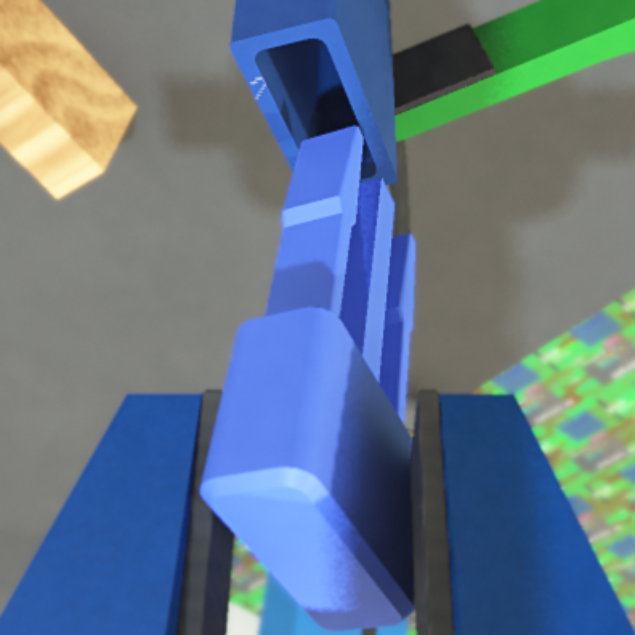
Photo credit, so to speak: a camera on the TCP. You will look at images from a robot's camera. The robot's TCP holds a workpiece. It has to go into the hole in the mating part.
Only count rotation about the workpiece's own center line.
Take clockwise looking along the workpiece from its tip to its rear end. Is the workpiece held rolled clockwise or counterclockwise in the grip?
clockwise
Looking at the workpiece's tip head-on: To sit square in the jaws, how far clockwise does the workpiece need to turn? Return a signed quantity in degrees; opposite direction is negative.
-23
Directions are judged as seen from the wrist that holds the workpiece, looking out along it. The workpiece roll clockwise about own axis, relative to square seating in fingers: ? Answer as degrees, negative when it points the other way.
-23
